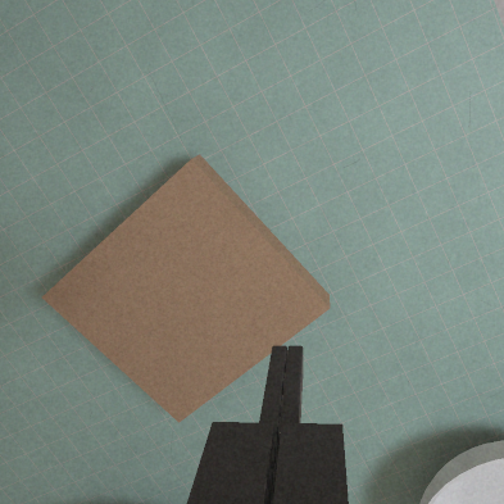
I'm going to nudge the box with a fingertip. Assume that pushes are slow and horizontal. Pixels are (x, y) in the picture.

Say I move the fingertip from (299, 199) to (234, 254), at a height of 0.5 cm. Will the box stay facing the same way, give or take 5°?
Yes
